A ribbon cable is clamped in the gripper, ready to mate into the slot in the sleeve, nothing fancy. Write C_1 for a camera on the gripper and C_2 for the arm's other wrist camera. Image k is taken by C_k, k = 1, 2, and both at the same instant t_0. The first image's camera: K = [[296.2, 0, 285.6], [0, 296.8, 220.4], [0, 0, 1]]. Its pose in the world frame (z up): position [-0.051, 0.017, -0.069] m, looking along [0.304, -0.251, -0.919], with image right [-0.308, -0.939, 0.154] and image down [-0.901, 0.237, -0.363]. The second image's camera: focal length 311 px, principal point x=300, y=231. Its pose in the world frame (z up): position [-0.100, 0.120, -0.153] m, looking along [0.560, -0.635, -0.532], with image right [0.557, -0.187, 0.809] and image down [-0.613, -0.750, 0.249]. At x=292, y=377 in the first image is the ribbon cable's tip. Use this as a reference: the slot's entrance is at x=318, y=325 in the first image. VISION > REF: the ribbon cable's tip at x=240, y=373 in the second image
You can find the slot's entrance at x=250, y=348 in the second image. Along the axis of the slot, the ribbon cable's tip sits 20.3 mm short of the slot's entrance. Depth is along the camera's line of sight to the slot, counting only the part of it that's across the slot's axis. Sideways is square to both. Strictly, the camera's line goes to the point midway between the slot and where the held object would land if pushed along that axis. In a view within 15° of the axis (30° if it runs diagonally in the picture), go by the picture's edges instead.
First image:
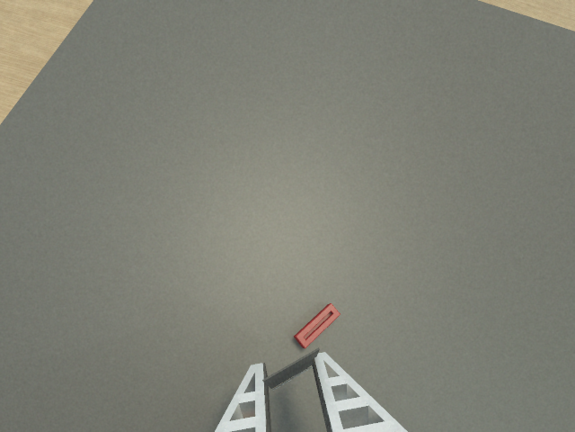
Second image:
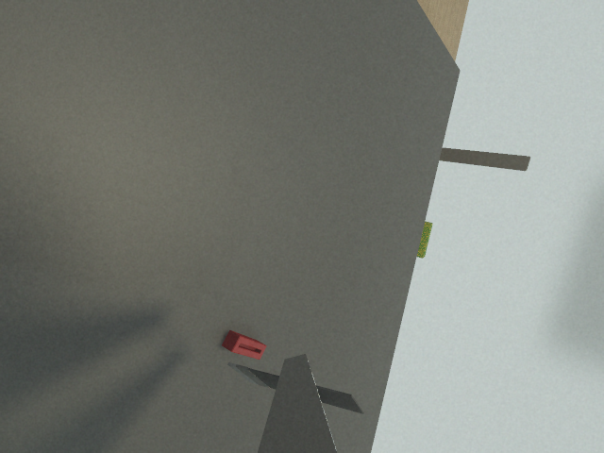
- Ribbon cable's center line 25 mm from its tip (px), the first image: x=292, y=372
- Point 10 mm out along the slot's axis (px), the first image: x=323, y=324
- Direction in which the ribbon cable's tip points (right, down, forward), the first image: [0.03, 0.54, 0.84]
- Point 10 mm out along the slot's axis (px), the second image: x=264, y=357
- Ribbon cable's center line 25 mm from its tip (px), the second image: x=292, y=387
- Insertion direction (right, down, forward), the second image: [-0.81, -0.25, 0.53]
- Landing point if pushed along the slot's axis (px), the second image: x=209, y=351
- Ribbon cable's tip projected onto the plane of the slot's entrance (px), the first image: x=286, y=373

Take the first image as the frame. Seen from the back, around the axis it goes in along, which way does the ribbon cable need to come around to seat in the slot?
Counterclockwise

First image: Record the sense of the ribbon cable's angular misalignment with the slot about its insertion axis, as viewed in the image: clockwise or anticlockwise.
clockwise

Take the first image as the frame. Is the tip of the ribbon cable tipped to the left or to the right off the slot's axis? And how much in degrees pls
10° right

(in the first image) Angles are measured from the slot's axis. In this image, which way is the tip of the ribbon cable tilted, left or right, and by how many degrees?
Right, 10 degrees

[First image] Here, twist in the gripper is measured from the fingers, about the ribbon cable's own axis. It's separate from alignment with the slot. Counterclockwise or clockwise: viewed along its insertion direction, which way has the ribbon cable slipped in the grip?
It has slipped counterclockwise in the grip.

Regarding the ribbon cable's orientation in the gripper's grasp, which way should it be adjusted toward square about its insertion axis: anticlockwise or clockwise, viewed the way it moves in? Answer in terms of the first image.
Clockwise

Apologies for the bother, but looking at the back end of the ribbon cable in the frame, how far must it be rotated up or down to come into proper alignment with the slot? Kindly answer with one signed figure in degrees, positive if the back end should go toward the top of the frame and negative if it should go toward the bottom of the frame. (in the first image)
-11°

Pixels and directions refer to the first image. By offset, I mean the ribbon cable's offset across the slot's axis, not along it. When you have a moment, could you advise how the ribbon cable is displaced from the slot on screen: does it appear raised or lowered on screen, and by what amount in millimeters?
Lowered, 25 mm
